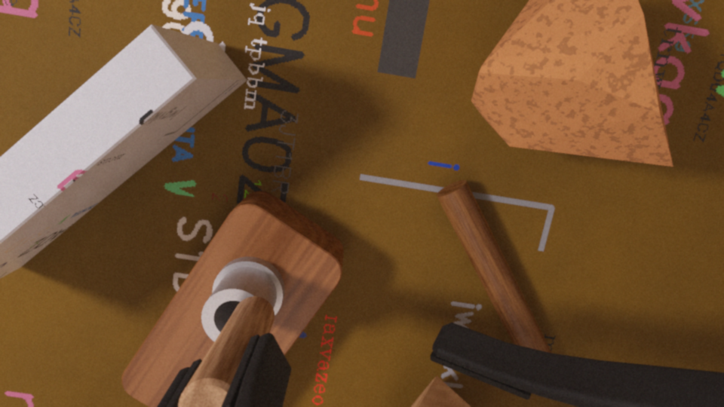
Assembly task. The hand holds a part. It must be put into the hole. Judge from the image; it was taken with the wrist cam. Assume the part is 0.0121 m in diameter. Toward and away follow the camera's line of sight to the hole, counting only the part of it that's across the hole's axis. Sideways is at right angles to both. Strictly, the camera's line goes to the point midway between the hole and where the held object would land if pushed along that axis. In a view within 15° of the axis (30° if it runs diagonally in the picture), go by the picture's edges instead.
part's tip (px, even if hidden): (255, 314)
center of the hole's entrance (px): (234, 319)
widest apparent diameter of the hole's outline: 41 px
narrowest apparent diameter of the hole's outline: 37 px
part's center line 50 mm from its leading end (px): (215, 395)
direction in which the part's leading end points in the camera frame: [-0.05, -0.11, 0.99]
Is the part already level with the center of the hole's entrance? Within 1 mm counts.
yes
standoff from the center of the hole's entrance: 0.8 mm
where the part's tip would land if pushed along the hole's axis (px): (255, 313)
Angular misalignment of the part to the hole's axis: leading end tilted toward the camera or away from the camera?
away
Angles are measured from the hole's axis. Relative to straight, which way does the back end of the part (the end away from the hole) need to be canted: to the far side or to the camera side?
Far side
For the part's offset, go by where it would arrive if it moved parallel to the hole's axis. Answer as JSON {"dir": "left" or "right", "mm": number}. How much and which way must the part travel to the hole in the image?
{"dir": "left", "mm": 5.1}
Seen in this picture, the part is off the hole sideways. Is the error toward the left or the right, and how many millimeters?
Toward the right, 5.1 mm
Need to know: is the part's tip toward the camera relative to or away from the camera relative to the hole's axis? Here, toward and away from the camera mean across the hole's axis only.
toward
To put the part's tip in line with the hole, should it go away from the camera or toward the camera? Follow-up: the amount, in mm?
away, 4.9 mm
